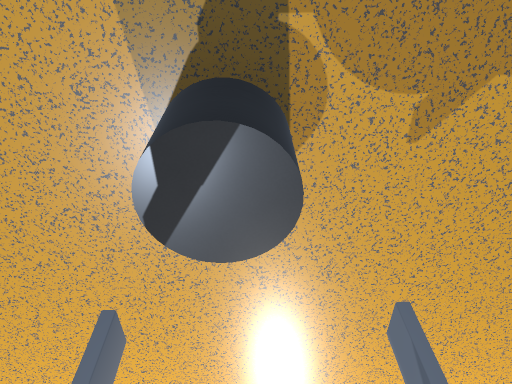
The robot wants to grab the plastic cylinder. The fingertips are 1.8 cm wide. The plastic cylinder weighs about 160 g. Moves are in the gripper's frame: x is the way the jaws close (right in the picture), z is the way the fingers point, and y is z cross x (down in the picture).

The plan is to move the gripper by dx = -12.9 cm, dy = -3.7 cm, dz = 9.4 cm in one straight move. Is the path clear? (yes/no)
no

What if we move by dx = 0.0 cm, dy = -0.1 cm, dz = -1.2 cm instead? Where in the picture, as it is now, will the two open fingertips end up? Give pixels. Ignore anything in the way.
(110, 355) and (403, 346)
